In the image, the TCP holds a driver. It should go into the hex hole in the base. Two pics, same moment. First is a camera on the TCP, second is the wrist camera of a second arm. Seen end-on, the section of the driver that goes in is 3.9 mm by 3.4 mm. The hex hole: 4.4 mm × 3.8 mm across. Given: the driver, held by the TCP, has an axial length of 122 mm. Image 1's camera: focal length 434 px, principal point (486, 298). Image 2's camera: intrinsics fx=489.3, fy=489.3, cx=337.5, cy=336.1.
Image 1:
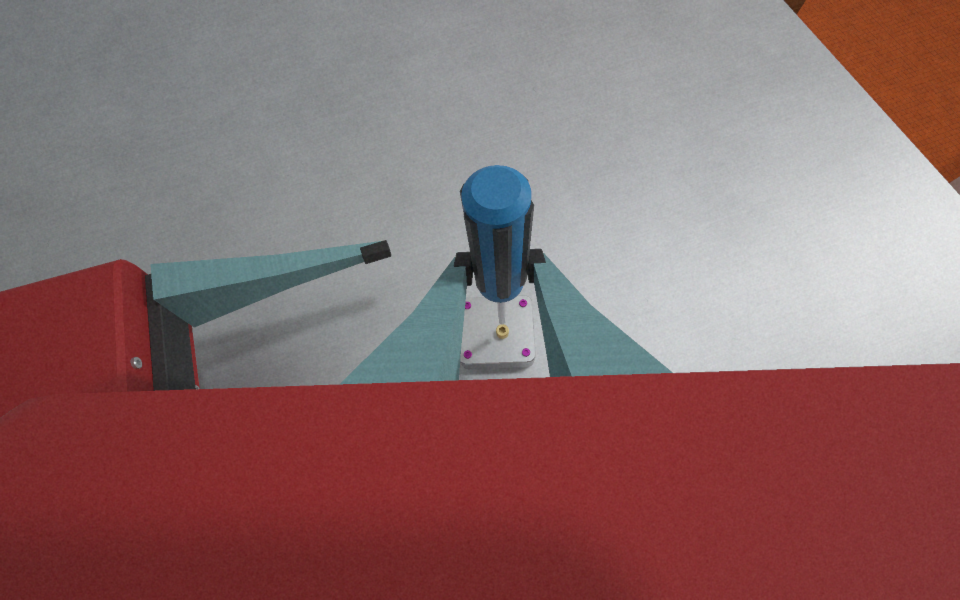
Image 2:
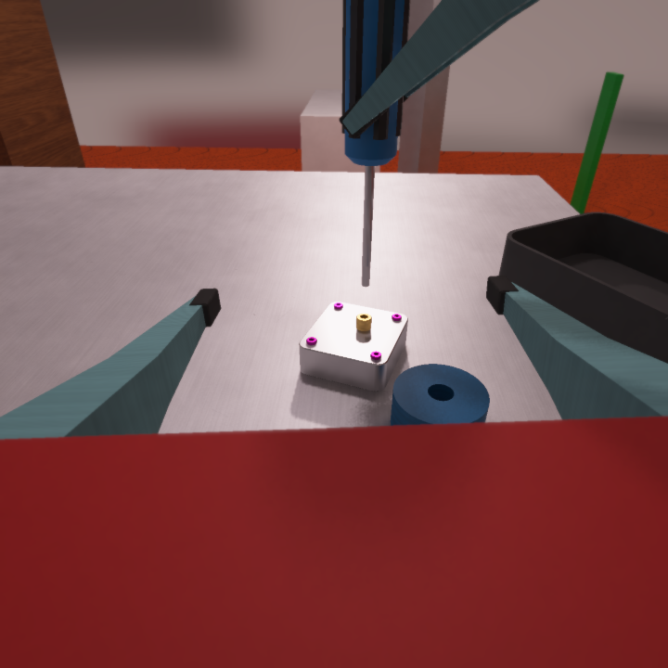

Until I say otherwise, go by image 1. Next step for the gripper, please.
It's lined up and straight, so guide it straight in.
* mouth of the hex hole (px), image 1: (502, 330)
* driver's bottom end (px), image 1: (502, 321)
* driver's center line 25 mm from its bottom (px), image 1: (501, 305)
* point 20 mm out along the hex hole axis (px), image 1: (502, 319)
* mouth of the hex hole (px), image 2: (364, 316)
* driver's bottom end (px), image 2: (365, 285)
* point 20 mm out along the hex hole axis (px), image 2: (365, 277)
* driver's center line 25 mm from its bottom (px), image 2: (367, 231)
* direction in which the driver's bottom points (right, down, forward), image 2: [0.00, 0.83, 0.55]
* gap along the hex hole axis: 0.0162 m
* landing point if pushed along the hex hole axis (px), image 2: (364, 316)
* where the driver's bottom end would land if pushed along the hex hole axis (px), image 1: (502, 330)
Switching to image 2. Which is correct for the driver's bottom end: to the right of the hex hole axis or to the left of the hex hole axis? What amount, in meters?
0.0000 m
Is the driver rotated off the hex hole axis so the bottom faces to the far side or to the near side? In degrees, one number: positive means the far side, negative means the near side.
0
